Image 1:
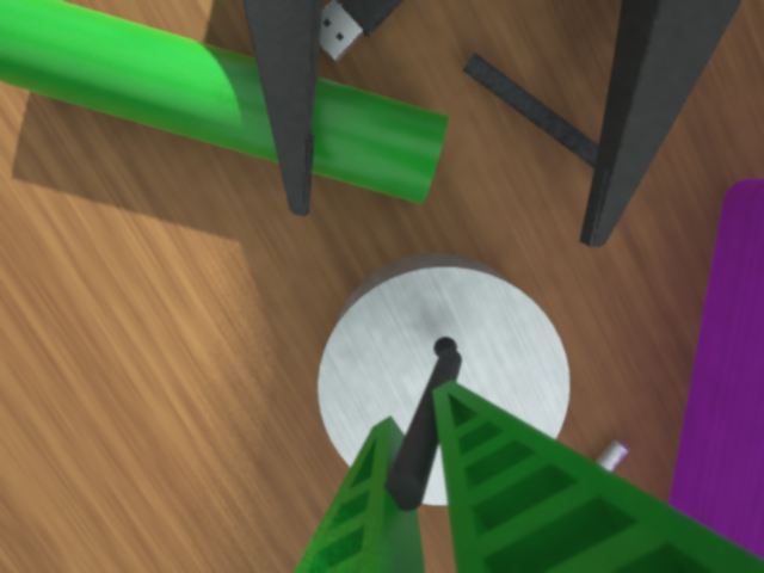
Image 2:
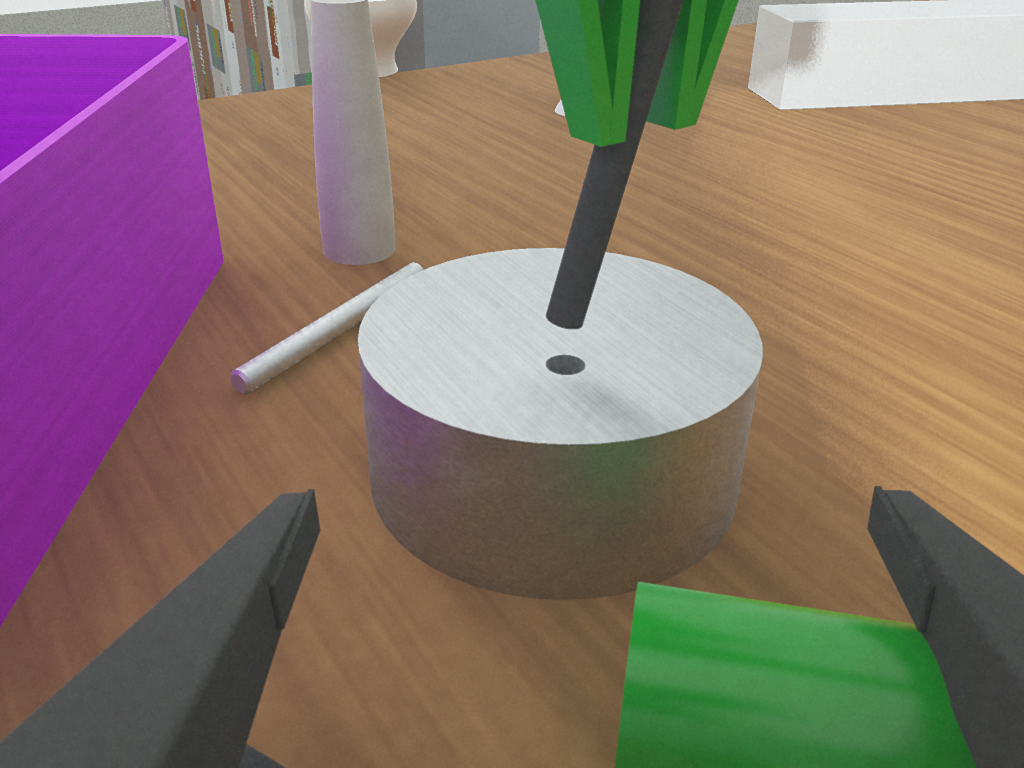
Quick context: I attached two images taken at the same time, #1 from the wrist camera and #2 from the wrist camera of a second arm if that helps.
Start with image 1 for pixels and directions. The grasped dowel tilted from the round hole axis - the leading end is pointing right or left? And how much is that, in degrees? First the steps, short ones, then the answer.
Leading end at [450, 359]
50 mm back along its center line: [413, 465]
If it were straight, that would be at [484, 466]
The difference has a component of 68.0 px left
At about 6.27 px/mm, that's 68.0 / 6.27 = 10.8 mm
Its back end leans asin(10.8 / 50) = 12° that way, so its leading end points right
Final answer: 12° right
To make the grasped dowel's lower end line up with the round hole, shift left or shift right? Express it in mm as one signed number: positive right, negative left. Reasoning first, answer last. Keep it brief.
Leading end at [450, 359], round hole at [445, 348]
Gap along the axis ≈ 8.0 mm
Pushed straight in, it lands at [447, 349]
Its miss has a component of 1.1 px right
Scale that way ≈ 3.69 px/mm
Offset = 1.1 / 3.69 = 0.3 mm
Final answer: -0.3
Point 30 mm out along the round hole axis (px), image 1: [459, 392]
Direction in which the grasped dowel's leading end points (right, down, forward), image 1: [0.24, -0.18, 0.96]
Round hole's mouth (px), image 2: [565, 364]
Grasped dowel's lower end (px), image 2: [564, 320]
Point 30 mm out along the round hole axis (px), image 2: [573, 188]
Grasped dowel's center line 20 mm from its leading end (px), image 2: [599, 202]
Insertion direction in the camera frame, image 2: [-0.01, 0.85, 0.53]
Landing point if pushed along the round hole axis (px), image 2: [562, 363]
